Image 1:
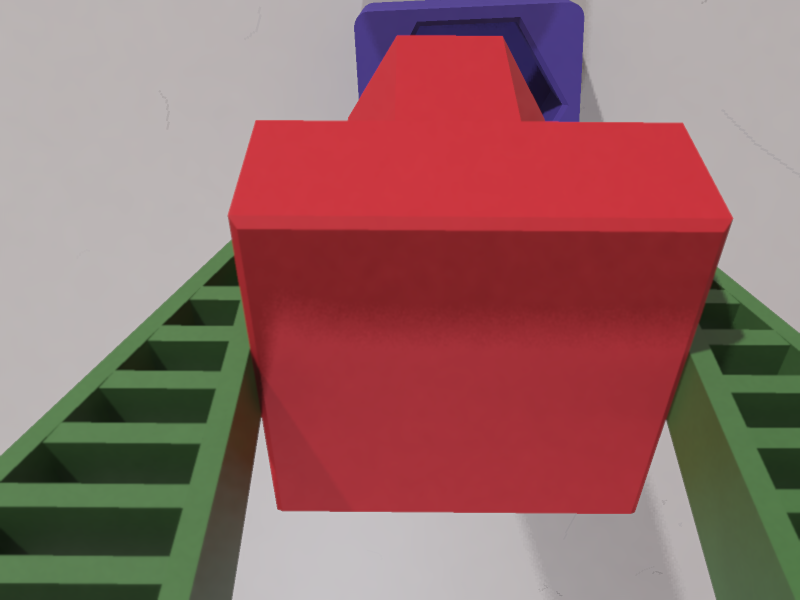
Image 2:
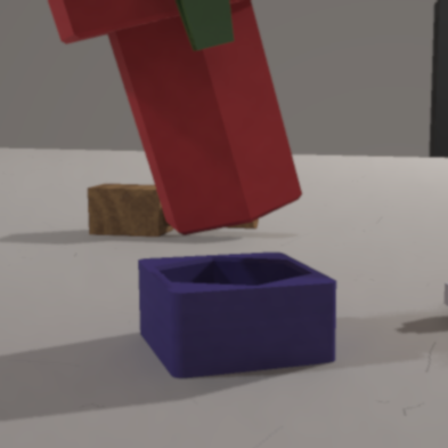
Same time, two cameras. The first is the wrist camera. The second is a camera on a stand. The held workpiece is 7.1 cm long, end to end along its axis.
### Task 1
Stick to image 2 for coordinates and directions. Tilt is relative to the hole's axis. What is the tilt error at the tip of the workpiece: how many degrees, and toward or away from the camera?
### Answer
4.4° away from the camera
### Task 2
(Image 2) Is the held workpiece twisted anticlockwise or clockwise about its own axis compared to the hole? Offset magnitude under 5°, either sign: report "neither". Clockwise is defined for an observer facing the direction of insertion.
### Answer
neither
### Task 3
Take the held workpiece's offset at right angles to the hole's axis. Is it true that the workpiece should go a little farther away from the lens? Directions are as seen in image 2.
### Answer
No
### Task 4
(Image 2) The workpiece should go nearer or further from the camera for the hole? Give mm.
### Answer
Nearer, 5.5 mm.
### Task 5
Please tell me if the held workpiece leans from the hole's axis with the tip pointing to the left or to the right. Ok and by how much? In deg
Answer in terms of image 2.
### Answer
Right, 15.4°
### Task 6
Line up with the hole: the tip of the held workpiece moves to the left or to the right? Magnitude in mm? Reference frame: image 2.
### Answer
Left, 0.5 mm
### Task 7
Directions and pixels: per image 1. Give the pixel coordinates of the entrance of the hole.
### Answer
(469, 109)
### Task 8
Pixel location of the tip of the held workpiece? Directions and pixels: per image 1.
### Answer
(445, 115)
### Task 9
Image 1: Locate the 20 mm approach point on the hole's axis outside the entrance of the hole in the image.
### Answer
(475, 132)
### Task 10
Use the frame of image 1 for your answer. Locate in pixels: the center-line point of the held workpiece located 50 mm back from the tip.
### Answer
(458, 284)
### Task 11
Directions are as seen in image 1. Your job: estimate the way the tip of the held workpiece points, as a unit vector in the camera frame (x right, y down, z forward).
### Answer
[0.01, -0.66, 0.75]
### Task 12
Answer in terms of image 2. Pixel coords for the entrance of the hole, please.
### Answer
(233, 269)
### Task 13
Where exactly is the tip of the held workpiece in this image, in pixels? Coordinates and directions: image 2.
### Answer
(234, 212)
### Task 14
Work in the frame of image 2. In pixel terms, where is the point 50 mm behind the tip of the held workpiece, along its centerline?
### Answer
(176, 13)
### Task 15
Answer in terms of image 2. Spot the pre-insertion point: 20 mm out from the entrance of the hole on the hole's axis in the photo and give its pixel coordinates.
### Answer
(232, 190)
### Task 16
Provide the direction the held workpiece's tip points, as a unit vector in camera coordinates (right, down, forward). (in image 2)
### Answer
[0.22, 0.93, 0.30]
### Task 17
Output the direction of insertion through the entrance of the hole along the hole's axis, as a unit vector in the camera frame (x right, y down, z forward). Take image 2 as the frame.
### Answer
[-0.03, 0.98, 0.19]
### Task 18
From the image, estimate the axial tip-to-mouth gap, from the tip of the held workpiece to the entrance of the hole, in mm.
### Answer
13.8 mm
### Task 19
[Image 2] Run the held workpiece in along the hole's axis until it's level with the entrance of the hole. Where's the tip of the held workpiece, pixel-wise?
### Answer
(235, 265)
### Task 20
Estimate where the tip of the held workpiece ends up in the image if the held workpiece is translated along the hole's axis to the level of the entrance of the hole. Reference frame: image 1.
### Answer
(443, 100)
